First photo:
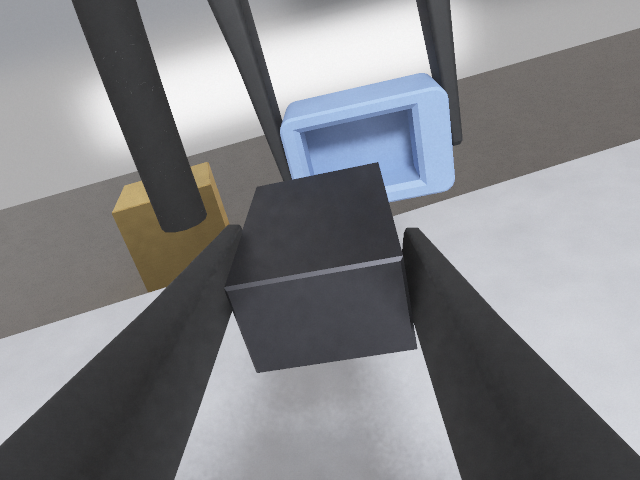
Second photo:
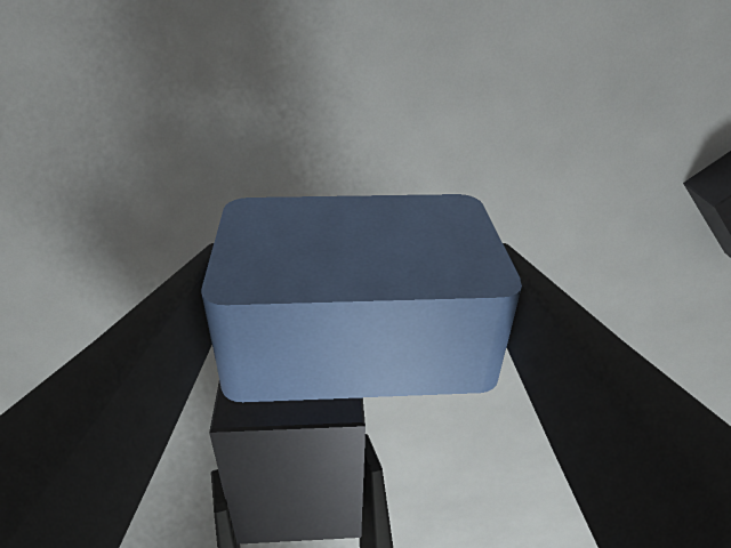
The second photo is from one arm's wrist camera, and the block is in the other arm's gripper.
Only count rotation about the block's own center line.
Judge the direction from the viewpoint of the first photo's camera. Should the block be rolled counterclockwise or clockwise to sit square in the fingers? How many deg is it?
13° clockwise
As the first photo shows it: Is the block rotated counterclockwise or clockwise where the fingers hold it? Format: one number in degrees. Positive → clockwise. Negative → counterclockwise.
-13
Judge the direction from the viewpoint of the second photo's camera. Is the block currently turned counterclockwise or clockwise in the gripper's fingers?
Clockwise
